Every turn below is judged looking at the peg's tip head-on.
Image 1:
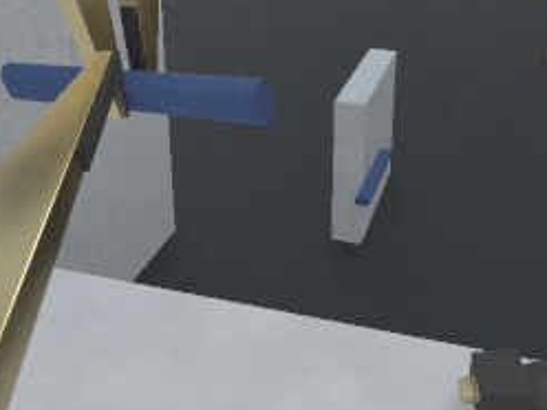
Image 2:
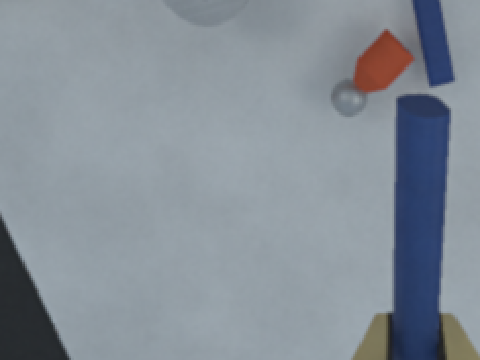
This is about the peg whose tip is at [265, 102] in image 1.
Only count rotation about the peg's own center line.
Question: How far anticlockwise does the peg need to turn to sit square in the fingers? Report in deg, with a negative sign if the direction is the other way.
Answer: -15
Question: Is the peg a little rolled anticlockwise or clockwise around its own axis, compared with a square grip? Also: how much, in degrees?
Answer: Anticlockwise, 15°
